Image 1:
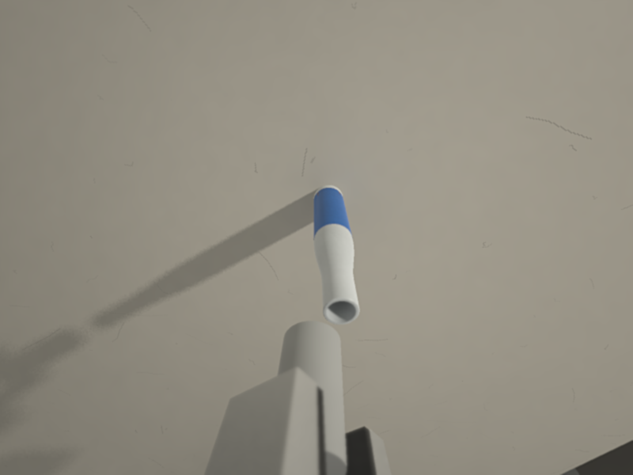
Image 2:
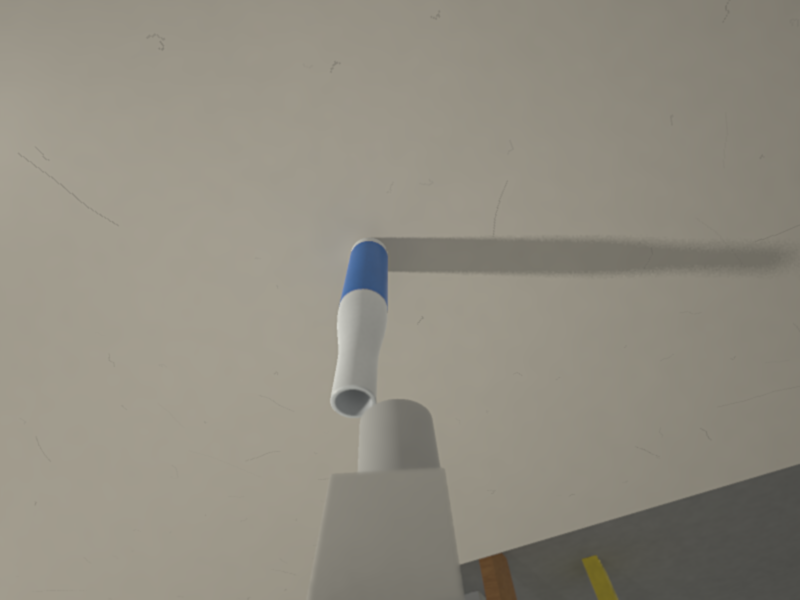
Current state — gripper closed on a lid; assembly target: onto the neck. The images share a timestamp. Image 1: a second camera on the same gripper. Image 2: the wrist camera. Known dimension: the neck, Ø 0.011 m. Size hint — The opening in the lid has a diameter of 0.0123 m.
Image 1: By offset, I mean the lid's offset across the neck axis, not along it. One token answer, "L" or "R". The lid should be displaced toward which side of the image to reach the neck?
R
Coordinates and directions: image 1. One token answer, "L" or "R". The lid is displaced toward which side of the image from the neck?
L
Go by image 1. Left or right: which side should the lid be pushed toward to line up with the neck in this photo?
right
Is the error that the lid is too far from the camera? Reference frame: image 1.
Yes
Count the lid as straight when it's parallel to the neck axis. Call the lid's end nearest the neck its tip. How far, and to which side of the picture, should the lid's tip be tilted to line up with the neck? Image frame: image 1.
2.4° to the left
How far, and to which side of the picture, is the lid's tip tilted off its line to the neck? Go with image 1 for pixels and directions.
2.4° to the right
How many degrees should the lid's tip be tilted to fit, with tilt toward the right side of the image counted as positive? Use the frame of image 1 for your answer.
-2.4°
